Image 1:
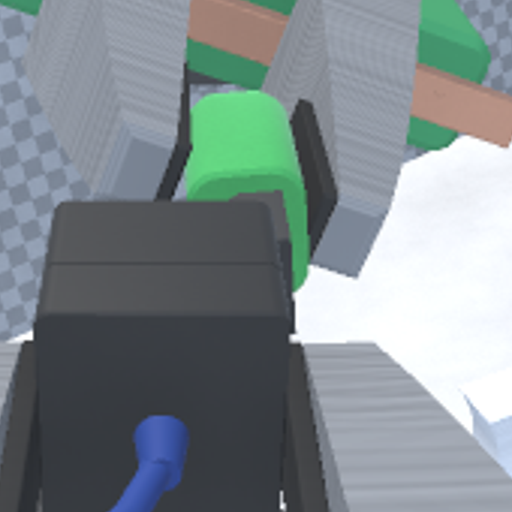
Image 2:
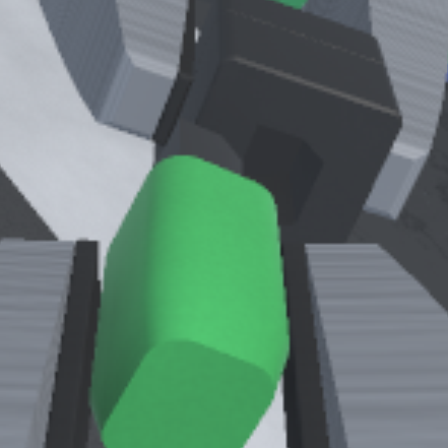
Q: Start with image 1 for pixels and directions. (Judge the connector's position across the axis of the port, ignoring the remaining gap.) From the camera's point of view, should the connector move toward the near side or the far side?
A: Toward the near side.
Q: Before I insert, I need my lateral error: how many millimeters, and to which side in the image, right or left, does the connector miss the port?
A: 10.4 mm, right
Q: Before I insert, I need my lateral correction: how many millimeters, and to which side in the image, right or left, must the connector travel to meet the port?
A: 10.4 mm, left
